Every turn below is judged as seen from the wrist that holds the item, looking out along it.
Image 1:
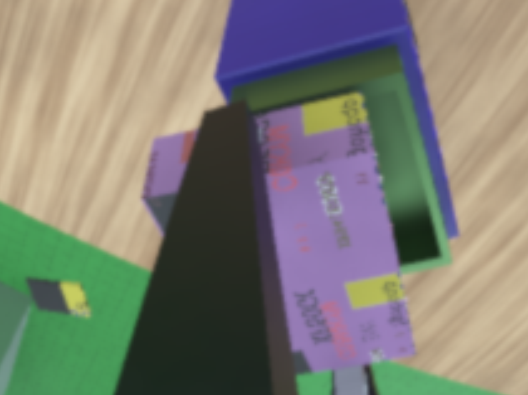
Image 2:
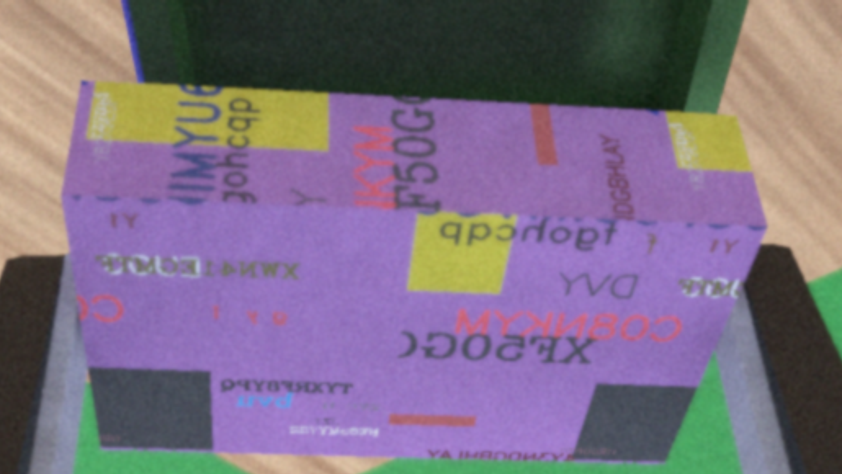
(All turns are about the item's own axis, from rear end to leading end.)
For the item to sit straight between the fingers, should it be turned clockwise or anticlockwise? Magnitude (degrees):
anticlockwise, 5°
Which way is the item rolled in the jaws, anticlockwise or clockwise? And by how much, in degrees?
clockwise, 5°
